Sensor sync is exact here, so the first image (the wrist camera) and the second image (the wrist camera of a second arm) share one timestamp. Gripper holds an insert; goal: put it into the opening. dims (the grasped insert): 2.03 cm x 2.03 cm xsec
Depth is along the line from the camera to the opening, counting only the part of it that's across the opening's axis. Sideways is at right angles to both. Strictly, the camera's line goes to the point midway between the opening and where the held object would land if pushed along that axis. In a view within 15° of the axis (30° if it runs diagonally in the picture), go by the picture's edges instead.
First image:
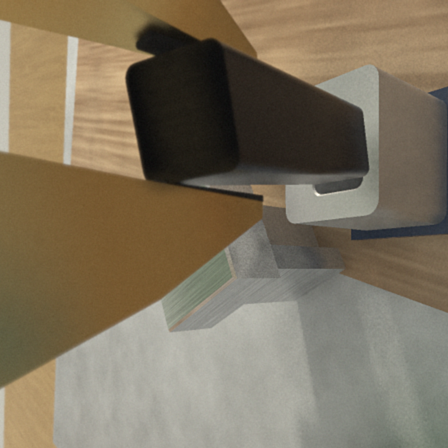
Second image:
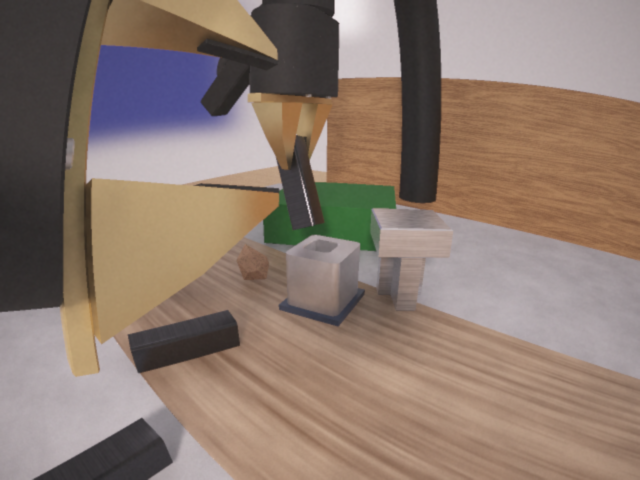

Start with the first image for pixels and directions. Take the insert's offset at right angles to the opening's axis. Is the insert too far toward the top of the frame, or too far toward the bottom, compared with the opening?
Too far toward the top
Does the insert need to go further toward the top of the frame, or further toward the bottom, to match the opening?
Further toward the bottom
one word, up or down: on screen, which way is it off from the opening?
up
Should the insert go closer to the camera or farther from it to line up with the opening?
Farther
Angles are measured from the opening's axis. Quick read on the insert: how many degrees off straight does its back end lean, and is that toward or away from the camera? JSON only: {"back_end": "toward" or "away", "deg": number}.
{"back_end": "toward", "deg": 23}
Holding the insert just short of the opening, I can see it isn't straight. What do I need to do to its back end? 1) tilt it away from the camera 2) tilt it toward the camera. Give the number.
1
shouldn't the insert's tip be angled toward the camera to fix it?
yes
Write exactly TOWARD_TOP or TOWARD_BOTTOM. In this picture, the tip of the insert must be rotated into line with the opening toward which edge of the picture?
TOWARD_BOTTOM
